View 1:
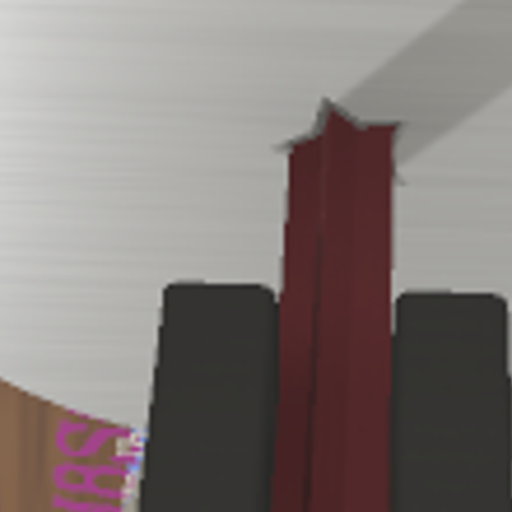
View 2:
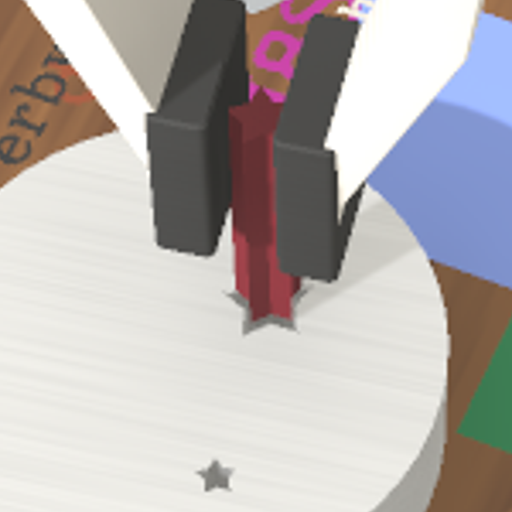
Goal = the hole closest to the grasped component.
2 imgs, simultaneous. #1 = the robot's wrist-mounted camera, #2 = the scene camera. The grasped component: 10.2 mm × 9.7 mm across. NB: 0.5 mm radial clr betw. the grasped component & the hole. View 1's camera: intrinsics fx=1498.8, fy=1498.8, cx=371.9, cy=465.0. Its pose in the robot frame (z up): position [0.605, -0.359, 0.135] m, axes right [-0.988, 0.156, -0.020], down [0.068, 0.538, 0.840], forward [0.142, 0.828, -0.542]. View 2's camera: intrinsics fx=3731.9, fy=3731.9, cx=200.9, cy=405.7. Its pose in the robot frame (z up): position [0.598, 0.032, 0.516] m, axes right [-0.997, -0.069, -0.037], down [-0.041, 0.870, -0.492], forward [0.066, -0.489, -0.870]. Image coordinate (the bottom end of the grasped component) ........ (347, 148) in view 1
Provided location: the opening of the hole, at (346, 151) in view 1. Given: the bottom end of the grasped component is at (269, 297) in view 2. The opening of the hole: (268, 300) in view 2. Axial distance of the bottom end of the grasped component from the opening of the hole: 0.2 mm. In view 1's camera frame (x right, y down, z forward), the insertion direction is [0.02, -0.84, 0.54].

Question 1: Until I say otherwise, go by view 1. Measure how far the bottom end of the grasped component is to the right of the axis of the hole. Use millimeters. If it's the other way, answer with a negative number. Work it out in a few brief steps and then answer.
Tip at (347, 148), hole at (346, 151)
Gap along the axis ≈ 0.2 mm
Pushed straight in, it lands at (347, 147)
Its miss has a component of 0.1 px right
Scale that way ≈ 10.62 px/mm
Offset = 0.1 / 10.62 = 0.0 mm
Answer: 0.0
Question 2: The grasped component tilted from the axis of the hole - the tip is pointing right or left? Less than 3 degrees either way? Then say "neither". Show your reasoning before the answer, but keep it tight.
Tip at (347, 148)
30 mm back along its center line: (336, 410)
If it were straight, that would be at (336, 410)
The difference has a component of 0.0 px right
At about 12.04 px/mm, that's 0.0 / 12.04 = 0.0 mm
Its rear end leans asin(0.0 / 30) = 0° that way
Answer: neither
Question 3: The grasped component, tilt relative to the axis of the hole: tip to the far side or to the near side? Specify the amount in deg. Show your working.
If it were straight, the grasped component would be seen about 45° from end-on
It's seen about 45° from end-on
Its rear end leans 45 - 45 = 0°
Answer: 0 degrees
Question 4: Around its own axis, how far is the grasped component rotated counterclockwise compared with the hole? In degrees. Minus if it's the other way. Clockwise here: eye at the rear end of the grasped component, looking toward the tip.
0
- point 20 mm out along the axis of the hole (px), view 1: (340, 318)
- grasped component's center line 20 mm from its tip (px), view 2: (266, 226)
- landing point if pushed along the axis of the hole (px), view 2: (269, 297)
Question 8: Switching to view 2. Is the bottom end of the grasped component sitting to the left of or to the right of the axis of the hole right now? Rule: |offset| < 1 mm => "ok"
ok
